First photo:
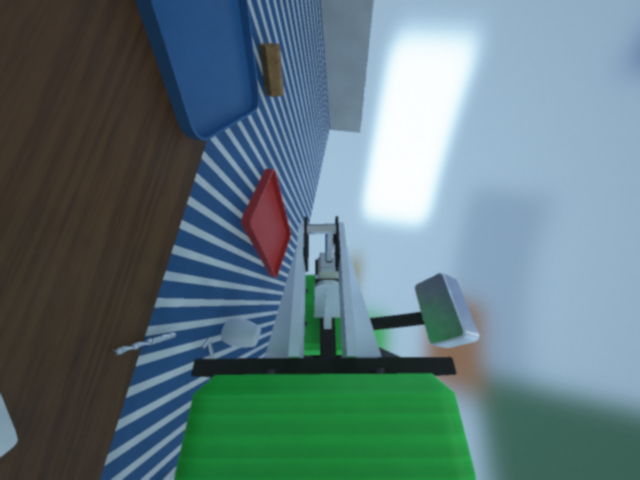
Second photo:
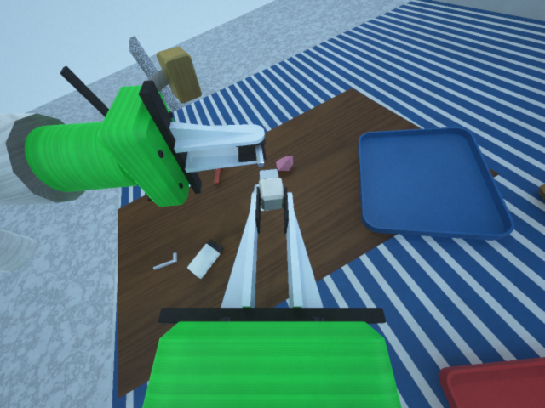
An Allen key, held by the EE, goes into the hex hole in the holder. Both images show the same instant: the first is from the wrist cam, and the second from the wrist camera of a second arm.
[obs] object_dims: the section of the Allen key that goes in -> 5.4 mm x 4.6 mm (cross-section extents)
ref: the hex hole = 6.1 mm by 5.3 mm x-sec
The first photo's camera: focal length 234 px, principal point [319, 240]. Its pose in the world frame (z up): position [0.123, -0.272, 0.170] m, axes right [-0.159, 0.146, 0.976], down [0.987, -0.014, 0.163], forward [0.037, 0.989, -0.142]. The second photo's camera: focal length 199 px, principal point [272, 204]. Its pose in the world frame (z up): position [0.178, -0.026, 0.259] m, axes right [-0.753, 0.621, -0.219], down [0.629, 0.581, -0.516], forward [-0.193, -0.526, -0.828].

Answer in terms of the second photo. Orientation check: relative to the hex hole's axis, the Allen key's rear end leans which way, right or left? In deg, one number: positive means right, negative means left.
0
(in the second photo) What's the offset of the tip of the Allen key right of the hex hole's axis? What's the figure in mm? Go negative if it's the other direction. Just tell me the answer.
-4
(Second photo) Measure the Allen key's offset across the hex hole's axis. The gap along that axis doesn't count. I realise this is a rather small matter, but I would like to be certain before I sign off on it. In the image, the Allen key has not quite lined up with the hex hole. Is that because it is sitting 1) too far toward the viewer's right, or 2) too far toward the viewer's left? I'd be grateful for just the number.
2
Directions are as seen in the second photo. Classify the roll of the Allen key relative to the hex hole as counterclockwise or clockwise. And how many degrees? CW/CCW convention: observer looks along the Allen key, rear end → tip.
Hard to tell from this view: probably between 5° clockwise and 26° counterclockwise. I'd look again from closer, or from another side.
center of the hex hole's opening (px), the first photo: [328, 259]
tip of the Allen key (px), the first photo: [328, 257]
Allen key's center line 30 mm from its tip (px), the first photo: [330, 232]
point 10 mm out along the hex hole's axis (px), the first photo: [329, 252]
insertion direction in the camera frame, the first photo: [0.01, 0.51, 0.86]
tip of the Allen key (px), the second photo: [260, 164]
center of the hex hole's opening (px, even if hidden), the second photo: [268, 175]
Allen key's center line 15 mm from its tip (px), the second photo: [258, 150]
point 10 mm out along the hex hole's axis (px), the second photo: [266, 165]
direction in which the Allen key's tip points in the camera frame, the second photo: [0.13, 0.84, -0.53]
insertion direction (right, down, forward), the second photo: [0.13, 0.84, -0.53]
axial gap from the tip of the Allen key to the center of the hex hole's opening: 11 mm
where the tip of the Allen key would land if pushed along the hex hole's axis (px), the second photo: [262, 176]
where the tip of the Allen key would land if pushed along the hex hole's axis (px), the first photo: [328, 265]
